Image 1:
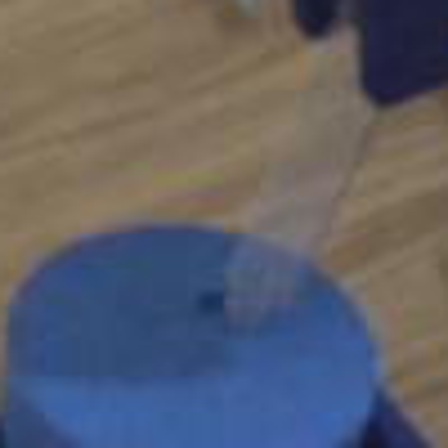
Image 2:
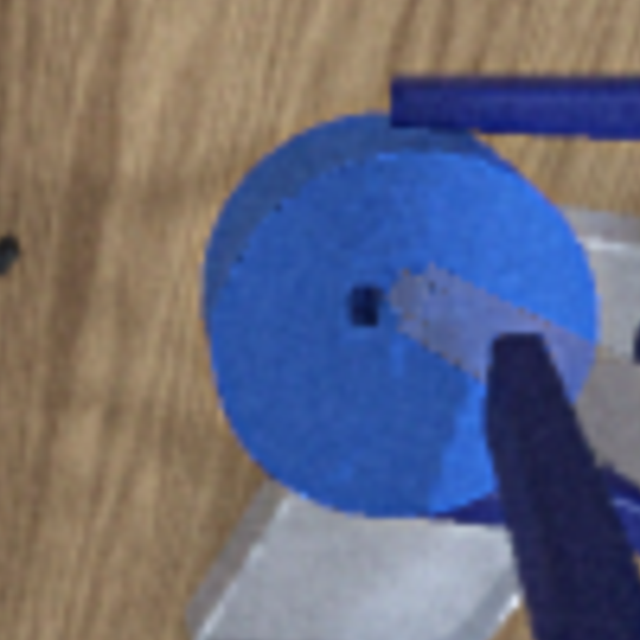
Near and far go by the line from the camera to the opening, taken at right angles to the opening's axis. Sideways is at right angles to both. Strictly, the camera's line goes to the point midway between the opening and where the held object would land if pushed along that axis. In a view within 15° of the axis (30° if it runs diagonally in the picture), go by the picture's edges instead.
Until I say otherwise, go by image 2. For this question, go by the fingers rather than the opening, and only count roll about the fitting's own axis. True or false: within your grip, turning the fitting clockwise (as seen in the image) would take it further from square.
True
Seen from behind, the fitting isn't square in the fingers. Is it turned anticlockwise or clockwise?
clockwise
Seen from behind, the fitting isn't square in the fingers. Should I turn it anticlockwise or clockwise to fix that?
anticlockwise
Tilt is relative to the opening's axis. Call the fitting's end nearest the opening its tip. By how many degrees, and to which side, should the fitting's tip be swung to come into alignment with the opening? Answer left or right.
11 degrees, right
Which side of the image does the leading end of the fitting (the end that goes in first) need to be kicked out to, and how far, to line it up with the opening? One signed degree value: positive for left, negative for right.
-11°
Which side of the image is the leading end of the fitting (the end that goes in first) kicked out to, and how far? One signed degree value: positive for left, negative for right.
11°
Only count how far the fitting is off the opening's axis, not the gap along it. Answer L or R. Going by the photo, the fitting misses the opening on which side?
R
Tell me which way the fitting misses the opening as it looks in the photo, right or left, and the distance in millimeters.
Right, 4.0 millimeters
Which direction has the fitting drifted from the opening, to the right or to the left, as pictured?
It has drifted to the right.
